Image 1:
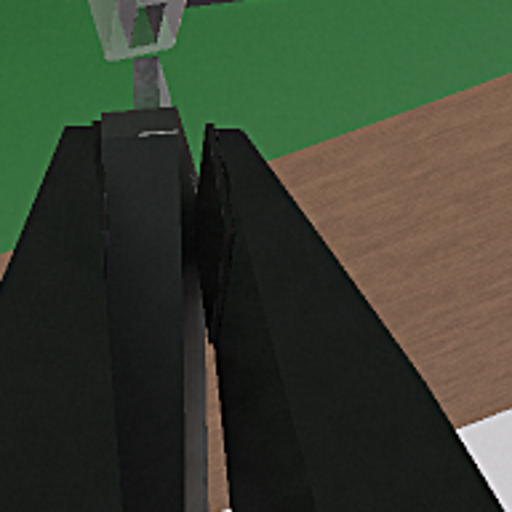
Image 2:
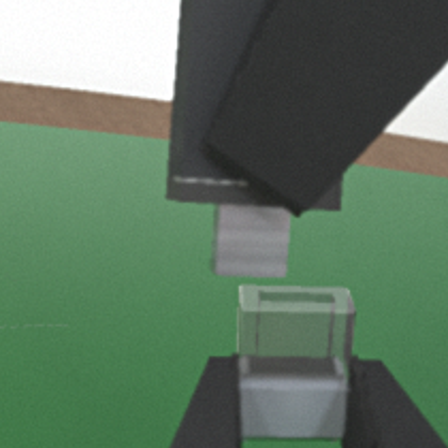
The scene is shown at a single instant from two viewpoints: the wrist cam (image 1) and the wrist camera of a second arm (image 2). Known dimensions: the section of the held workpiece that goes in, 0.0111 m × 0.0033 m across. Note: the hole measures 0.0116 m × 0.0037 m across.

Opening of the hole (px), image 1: (147, 26)
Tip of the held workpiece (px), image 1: (152, 76)
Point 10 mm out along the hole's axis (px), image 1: (170, 96)
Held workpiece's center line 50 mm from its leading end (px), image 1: (158, 458)
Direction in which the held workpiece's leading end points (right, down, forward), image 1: [0.02, -0.89, 0.45]
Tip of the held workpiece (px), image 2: (247, 275)
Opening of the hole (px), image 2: (296, 297)
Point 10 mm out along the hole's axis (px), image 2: (300, 236)
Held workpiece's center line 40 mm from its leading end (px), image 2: (265, 12)
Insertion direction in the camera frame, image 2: [-0.03, 0.91, 0.40]
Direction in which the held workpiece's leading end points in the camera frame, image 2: [-0.07, 0.99, 0.14]
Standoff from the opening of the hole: 4 mm
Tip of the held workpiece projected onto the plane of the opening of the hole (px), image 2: (246, 297)
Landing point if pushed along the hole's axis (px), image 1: (144, 52)
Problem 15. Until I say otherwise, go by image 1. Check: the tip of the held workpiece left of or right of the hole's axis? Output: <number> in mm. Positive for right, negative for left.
-1
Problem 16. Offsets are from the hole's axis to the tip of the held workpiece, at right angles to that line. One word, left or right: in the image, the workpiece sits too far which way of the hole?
left
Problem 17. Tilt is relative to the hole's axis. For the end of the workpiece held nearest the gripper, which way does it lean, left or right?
left
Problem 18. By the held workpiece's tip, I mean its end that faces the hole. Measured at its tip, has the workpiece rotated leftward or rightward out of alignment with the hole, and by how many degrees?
Rightward, 14°
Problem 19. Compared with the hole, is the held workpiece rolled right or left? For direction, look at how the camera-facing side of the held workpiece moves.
Left
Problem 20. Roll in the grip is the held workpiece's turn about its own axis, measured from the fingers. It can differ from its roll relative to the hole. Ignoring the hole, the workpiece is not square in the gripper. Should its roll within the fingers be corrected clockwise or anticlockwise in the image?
Clockwise
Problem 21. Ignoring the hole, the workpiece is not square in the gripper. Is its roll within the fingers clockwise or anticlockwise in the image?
Anticlockwise
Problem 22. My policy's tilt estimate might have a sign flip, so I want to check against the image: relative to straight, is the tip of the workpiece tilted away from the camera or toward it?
The tip is tilted away from the camera.
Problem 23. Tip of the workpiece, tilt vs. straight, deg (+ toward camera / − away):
-6°
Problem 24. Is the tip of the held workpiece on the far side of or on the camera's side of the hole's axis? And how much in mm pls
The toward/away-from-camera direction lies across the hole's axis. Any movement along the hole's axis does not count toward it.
Far side, 8 mm
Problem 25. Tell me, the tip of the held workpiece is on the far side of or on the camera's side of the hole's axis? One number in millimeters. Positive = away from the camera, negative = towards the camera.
8
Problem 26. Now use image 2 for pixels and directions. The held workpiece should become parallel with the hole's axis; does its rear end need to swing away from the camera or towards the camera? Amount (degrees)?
Towards, 16°
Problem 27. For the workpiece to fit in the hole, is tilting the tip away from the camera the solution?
Yes
